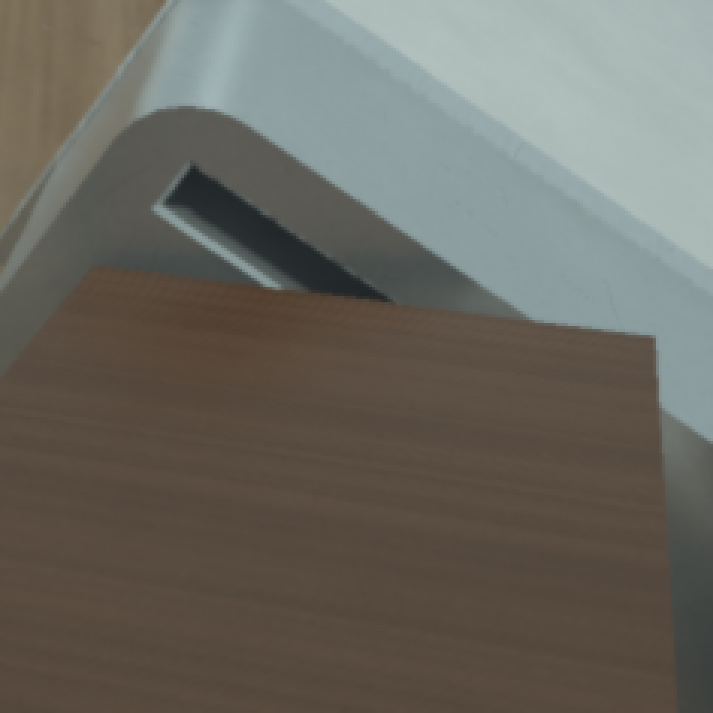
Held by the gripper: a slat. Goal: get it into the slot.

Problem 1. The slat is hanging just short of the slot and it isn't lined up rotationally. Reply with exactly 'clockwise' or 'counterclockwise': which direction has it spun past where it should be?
counterclockwise
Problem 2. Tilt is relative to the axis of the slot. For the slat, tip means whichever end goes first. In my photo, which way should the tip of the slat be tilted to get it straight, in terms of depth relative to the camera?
Toward the camera
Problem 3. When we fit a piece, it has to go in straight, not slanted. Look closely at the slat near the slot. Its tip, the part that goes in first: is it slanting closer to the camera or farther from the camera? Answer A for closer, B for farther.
B
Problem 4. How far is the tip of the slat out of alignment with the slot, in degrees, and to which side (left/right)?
7.2 degrees, right
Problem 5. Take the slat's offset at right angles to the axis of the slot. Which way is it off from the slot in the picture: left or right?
Left
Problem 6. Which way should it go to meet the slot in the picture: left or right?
Right
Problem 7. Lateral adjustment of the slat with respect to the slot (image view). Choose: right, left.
Right
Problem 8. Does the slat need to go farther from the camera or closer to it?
Farther from the camera, by 5.9 mm.
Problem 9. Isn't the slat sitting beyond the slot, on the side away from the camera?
No
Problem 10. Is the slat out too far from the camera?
No
